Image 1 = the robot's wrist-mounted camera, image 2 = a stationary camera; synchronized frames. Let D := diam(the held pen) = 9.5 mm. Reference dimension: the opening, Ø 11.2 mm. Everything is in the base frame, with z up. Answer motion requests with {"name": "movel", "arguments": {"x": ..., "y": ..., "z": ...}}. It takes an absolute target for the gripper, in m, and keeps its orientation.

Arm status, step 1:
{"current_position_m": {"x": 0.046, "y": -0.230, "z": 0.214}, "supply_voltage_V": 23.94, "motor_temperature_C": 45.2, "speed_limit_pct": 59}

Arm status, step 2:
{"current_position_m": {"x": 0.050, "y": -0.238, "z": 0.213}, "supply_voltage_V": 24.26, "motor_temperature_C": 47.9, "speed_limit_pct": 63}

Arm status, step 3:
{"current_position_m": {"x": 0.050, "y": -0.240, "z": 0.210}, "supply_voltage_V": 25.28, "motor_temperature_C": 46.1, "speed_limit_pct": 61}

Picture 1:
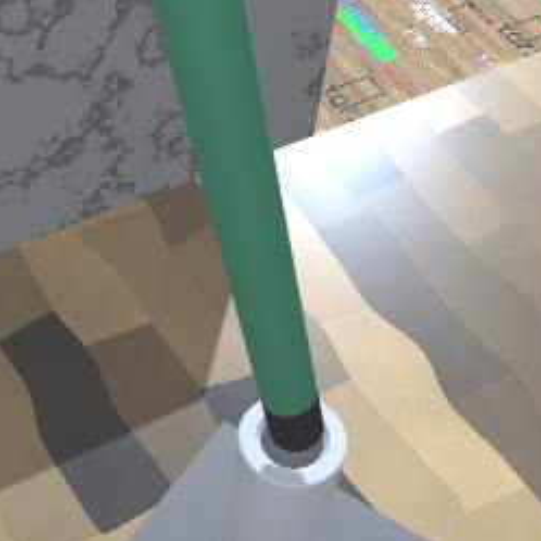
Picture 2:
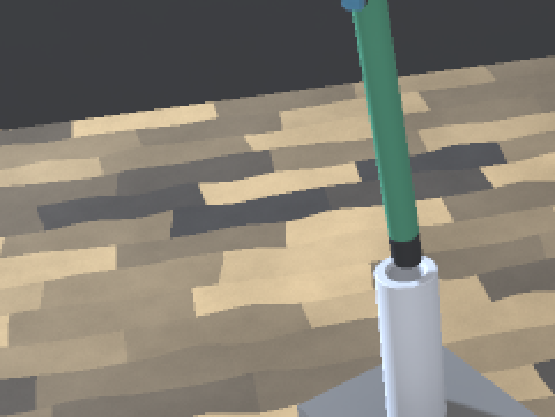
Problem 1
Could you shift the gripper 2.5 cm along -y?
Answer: {"name": "movel", "arguments": {"x": 0.050, "y": -0.265, "z": 0.210}}

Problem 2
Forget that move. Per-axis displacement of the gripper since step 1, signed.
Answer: {"x": 0.004, "y": -0.010, "z": -0.004}

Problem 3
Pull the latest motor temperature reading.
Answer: 46.1 C
